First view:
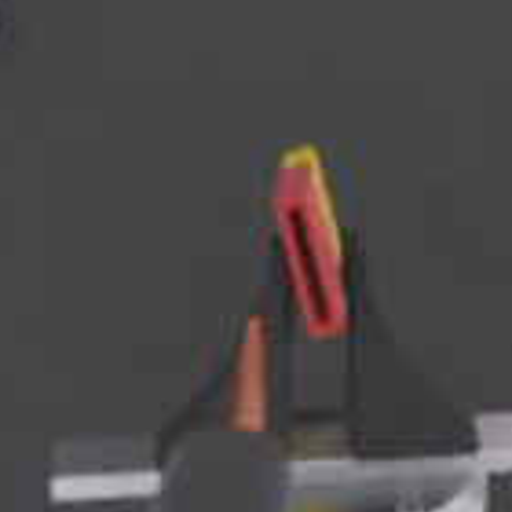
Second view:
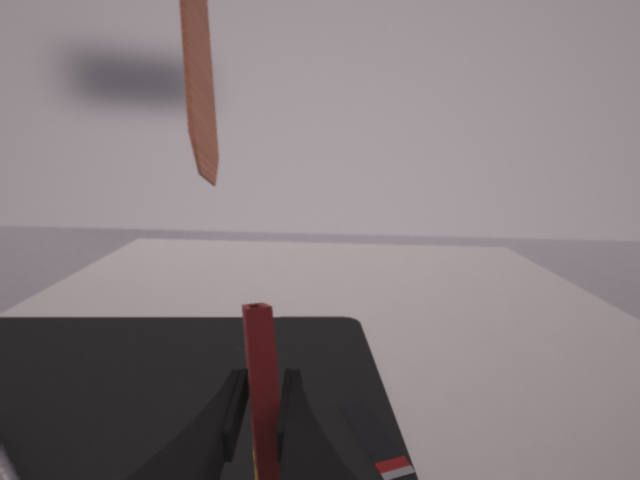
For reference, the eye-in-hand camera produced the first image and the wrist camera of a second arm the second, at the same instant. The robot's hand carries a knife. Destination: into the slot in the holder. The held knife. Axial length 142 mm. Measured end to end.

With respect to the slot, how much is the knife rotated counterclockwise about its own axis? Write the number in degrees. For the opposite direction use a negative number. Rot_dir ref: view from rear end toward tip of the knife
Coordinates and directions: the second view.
-14
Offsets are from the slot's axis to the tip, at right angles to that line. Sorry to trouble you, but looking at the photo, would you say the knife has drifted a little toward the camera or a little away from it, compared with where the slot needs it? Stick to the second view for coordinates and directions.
toward
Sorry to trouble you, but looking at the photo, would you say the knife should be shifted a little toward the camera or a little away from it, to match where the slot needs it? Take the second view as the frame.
away
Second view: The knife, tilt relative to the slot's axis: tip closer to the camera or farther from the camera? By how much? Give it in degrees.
0°
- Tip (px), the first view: (259, 366)
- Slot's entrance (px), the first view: (309, 267)
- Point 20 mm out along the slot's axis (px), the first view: (306, 296)
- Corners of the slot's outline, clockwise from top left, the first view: (286, 210), (300, 206), (331, 322), (318, 326)
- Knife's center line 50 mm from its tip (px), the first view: (237, 490)
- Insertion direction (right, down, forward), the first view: [-0.02, -0.31, 0.95]
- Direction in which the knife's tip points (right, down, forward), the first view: [-0.02, -0.31, 0.95]
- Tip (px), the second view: (207, 180)
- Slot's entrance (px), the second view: (255, 305)
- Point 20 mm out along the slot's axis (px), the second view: (248, 224)
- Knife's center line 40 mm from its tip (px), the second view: (196, 17)
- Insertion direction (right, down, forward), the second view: [0.10, 0.99, -0.10]
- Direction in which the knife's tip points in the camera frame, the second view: [0.10, 0.99, -0.10]
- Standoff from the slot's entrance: 29.8 mm
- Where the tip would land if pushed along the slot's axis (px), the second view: (216, 311)
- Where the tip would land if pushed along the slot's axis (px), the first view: (268, 315)
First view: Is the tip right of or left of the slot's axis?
Left
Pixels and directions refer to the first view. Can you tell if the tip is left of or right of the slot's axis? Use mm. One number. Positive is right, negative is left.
-7.0
